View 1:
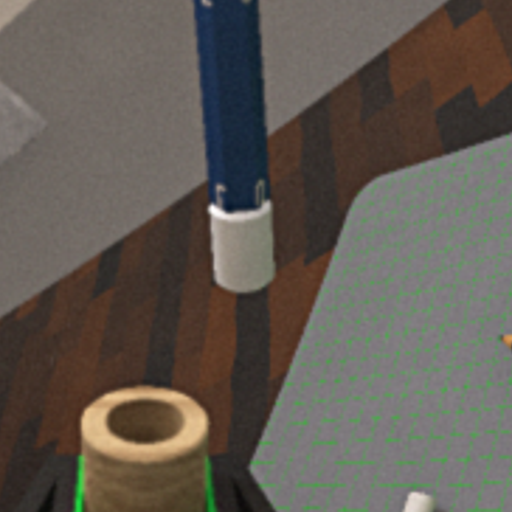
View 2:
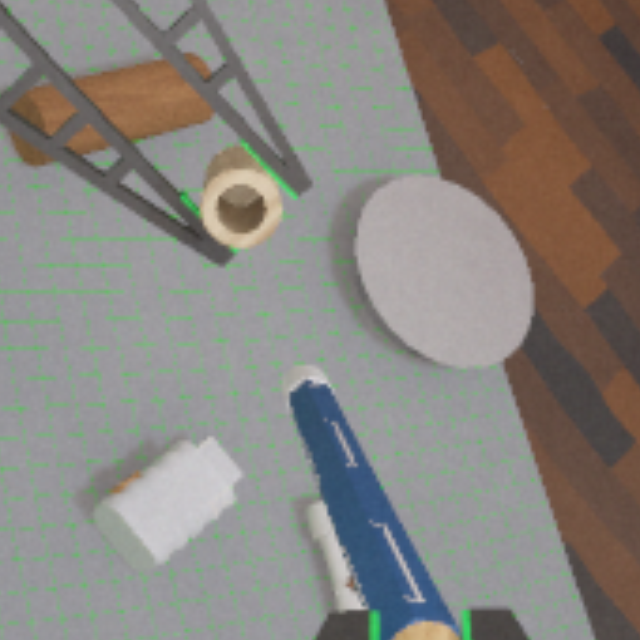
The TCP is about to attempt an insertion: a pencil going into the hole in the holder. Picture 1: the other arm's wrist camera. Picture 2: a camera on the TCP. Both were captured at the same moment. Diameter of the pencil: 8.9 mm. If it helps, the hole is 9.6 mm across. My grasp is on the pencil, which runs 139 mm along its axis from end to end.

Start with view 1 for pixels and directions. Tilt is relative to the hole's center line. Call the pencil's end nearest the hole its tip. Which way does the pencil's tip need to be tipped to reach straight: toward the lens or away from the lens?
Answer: Toward the lens, by 2.9°.
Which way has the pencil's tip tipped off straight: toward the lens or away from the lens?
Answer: Away from the lens, by 2.9°.
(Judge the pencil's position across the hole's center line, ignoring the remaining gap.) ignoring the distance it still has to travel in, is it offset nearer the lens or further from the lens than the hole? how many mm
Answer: further from the lens, 34.2 mm
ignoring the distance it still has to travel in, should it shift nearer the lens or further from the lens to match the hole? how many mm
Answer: nearer the lens, 34.2 mm
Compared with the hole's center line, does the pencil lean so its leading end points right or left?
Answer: right
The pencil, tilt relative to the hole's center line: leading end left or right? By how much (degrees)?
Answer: right, 5.1°
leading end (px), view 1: [244, 280]
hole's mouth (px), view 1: [145, 420]
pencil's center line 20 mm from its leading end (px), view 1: [237, 162]
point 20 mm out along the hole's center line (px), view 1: [145, 281]
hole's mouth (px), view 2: [240, 209]
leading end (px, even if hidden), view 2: [304, 385]
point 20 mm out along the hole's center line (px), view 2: [241, 229]
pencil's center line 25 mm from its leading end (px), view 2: [317, 416]
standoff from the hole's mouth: 1.2 mm
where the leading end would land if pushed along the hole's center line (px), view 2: [303, 383]
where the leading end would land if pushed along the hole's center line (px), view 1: [244, 287]
